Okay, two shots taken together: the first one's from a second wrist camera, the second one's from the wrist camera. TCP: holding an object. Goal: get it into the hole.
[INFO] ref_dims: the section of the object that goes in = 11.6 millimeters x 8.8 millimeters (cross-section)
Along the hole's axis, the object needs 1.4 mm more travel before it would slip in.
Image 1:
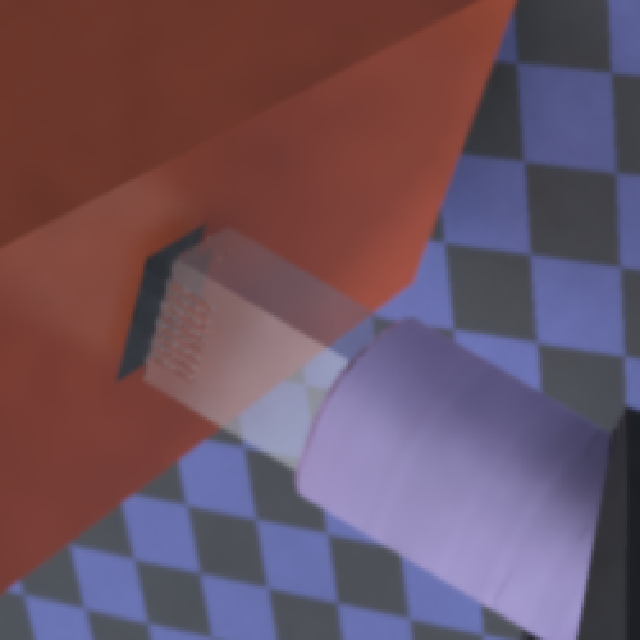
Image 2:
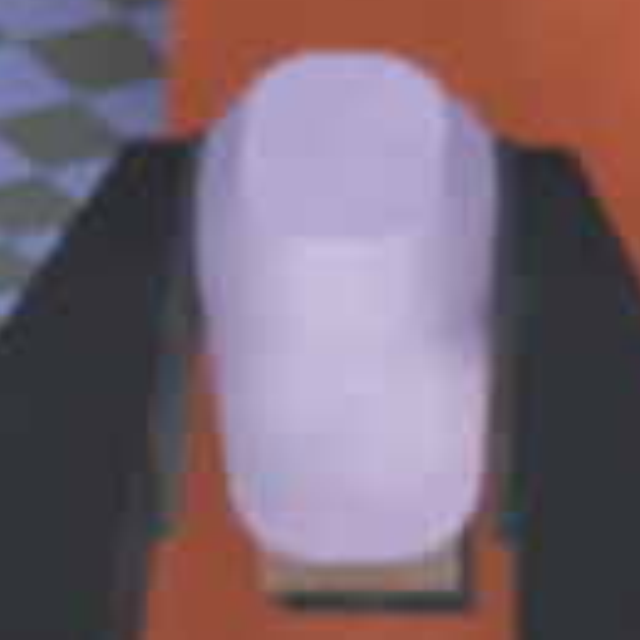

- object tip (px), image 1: (182, 301)
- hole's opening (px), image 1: (160, 303)
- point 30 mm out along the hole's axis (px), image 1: (496, 511)
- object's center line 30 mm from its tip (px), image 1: (524, 504)
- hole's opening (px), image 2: (375, 557)
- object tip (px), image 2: (361, 540)
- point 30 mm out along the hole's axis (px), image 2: (368, 359)
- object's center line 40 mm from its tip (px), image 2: (347, 232)
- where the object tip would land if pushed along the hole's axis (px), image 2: (362, 547)
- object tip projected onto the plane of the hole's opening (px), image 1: (167, 292)
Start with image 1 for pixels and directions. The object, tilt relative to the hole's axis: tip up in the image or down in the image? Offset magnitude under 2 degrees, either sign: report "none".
none
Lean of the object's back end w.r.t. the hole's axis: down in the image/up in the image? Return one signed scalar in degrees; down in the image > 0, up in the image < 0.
-1
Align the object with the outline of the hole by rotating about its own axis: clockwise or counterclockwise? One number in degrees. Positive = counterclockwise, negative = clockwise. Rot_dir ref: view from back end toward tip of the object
+1
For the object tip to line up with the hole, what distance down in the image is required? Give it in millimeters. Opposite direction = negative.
+1
